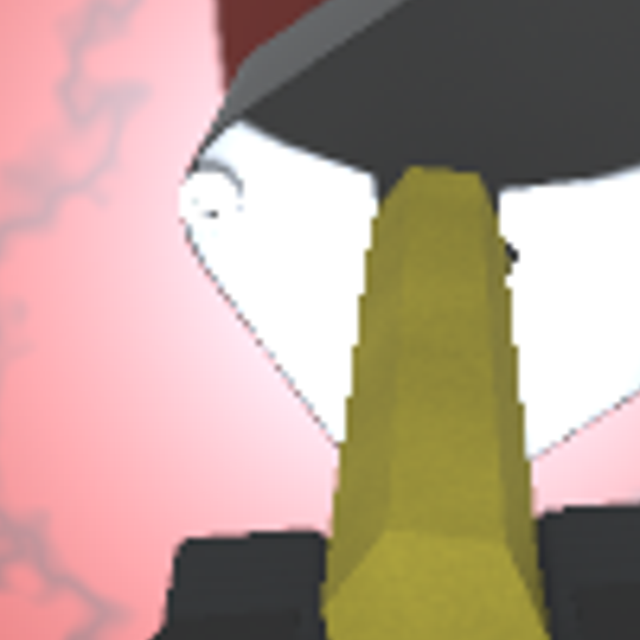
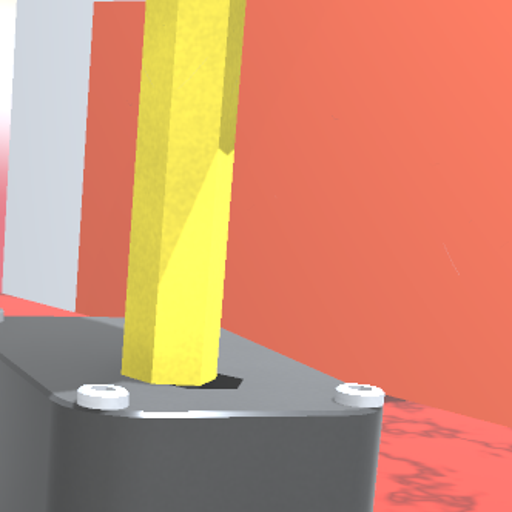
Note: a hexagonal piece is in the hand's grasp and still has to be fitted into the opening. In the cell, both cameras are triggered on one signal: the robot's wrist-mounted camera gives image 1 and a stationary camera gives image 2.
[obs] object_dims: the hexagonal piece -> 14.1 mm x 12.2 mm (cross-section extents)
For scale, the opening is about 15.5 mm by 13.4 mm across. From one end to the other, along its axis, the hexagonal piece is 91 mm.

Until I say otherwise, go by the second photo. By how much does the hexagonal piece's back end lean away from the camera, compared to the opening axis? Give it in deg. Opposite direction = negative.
0

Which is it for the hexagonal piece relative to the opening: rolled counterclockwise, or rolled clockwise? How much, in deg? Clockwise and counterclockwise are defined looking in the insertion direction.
11° clockwise
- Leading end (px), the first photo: (437, 227)
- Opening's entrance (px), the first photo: (446, 261)
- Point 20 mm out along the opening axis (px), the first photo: (446, 321)
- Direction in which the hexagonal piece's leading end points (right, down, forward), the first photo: [0.03, -0.28, 0.96]
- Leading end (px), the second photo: (168, 376)
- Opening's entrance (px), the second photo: (195, 379)
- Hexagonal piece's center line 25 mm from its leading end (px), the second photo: (181, 205)
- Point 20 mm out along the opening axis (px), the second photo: (205, 243)
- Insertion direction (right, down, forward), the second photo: [-0.07, 0.98, 0.19]
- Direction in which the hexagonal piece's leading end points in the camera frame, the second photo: [-0.07, 0.98, 0.19]
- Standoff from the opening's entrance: 0.2 mm
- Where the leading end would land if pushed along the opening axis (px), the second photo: (168, 377)
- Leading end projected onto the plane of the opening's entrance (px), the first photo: (437, 227)
